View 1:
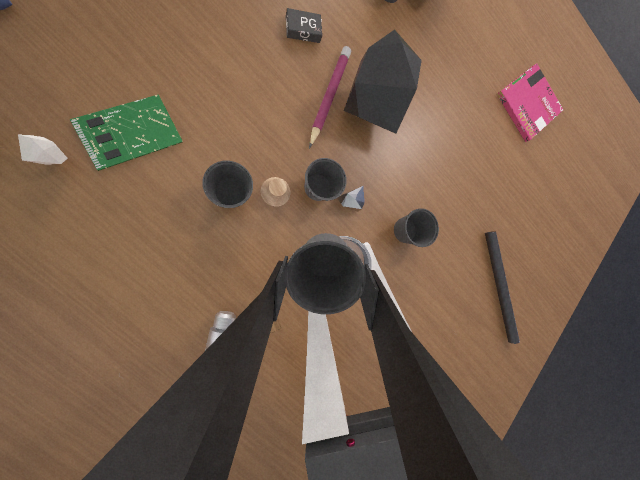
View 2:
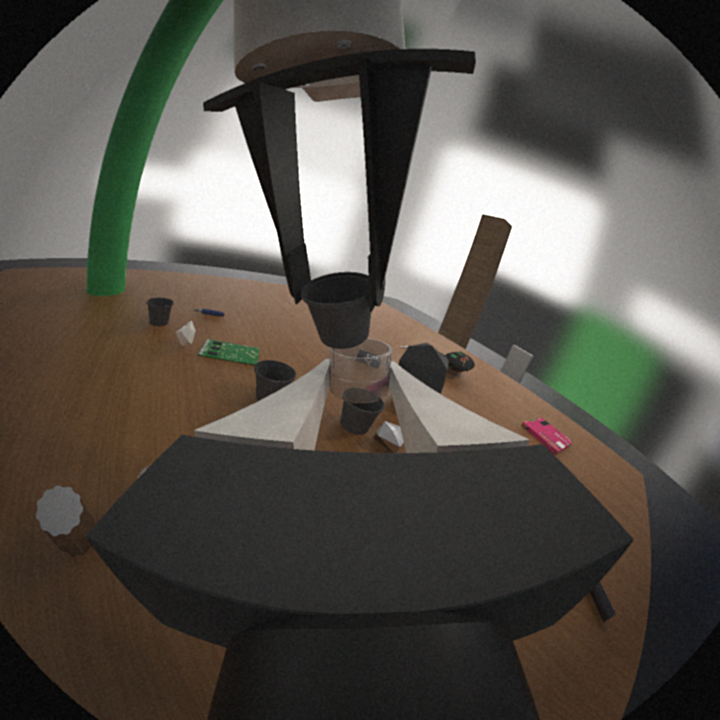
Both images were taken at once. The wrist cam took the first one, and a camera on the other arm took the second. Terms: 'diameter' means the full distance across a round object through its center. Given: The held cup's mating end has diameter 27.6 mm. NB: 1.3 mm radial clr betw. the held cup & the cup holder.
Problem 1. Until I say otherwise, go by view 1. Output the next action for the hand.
Swing the held cup's back end 3 degrees right and 19 degrees up in the image, pivoting on its leading end. Move the held cup 11 mm right and 5 mm down in the image. Then push it straight in.
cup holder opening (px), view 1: [343, 264]
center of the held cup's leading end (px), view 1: [326, 256]
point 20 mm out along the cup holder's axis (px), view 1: [347, 267]
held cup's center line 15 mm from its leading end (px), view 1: [325, 266]
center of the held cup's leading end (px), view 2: [344, 333]
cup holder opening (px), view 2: [361, 346]
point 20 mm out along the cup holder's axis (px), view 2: [362, 310]
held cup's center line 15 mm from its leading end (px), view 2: [341, 310]
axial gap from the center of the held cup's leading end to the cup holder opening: 5 mm
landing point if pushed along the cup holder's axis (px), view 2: [344, 341]
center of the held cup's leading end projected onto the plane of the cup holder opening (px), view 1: [325, 255]
